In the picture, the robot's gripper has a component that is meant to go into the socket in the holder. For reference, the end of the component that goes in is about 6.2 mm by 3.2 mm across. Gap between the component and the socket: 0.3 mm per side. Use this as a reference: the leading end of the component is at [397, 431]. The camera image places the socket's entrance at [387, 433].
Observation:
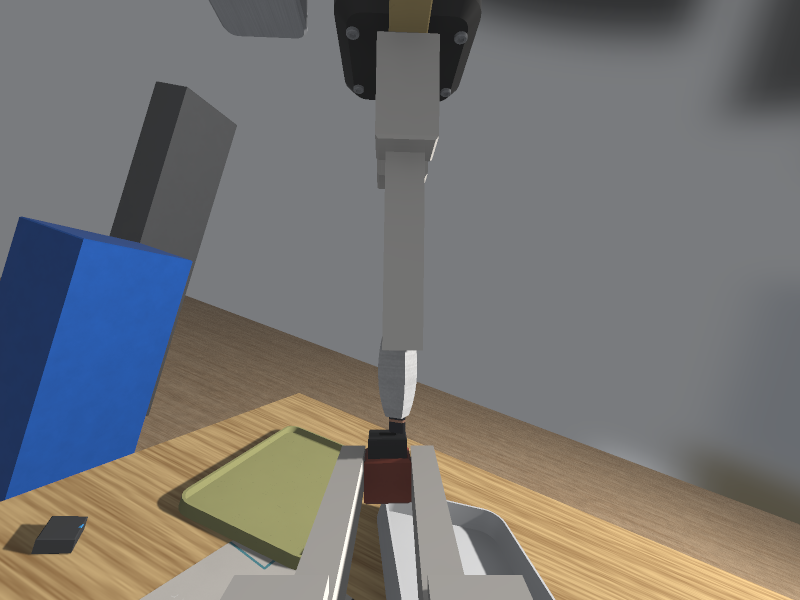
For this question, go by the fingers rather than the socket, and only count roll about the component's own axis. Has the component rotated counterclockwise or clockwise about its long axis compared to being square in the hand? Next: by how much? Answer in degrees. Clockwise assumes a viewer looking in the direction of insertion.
Unclear from this view: somewhere between 51.0° clockwise and 20.0° clockwise. I'd look again from closer, or from another side.
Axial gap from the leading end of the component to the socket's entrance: 0.7 mm
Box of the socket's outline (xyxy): [378, 432, 396, 435]

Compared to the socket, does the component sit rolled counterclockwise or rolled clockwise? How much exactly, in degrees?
Unclear from this view: probably between 53.0° clockwise and 23.0° clockwise. A closer look or another angle would help.
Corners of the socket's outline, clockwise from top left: [378, 432], [395, 432], [396, 435], [378, 435]
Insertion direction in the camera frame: [0.00, 1.00, -0.04]
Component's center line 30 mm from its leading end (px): [398, 356]

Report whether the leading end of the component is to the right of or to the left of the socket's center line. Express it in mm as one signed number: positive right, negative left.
3.8
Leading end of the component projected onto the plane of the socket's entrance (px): [397, 433]
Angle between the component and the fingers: 0.0°

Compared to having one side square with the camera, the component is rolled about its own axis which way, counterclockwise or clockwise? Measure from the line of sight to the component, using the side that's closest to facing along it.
Clockwise
